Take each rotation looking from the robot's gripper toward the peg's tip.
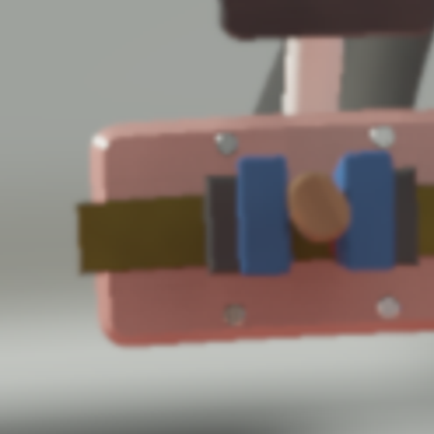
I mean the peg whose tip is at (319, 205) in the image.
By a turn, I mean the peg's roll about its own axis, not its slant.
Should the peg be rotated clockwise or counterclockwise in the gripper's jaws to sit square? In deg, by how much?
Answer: Counterclockwise, 25.4 deg
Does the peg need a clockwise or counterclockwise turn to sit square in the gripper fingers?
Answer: Counterclockwise
